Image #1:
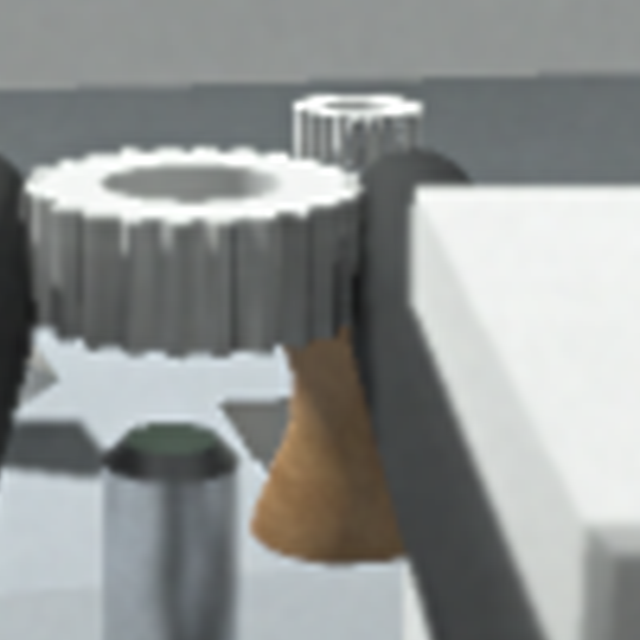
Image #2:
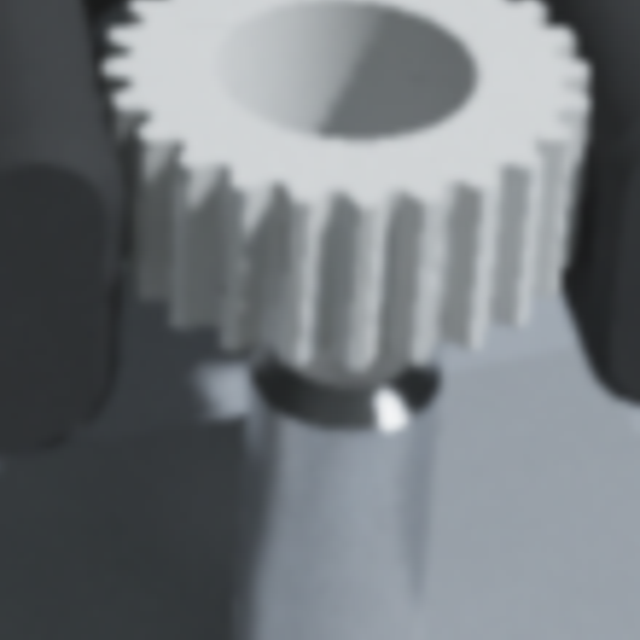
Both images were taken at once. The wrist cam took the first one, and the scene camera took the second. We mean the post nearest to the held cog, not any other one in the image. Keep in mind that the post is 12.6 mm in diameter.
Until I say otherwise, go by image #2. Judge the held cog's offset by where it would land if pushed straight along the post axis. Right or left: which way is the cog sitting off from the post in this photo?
left
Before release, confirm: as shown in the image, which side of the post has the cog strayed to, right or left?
Left
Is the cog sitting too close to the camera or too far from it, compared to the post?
Too close
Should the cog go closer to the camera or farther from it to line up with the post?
Farther
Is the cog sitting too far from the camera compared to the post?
No
